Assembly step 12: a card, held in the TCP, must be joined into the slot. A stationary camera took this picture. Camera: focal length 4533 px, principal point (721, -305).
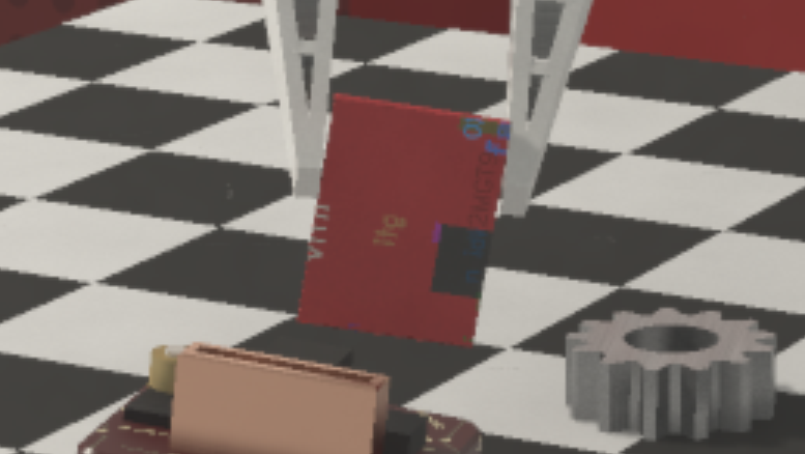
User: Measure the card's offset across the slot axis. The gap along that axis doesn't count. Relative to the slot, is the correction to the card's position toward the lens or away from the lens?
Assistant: Toward the lens

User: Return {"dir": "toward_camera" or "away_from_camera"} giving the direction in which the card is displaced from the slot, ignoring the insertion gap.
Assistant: {"dir": "away_from_camera"}

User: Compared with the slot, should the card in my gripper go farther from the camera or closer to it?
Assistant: It should go closer to the camera.

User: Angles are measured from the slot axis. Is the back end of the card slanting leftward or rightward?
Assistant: It slants rightward.

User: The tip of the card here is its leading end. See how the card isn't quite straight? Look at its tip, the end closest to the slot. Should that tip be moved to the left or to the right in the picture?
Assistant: Right

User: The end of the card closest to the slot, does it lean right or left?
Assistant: It leans left.

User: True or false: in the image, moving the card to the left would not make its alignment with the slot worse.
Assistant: True

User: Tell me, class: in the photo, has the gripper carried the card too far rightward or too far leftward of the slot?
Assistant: It has carried it too far rightward.

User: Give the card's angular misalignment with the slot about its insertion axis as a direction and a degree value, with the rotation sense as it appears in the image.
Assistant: anticlockwise 16.5 deg

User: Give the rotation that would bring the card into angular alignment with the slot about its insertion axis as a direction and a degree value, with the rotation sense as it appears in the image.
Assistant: clockwise 16.5 deg

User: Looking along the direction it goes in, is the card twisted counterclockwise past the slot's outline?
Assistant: Yes.
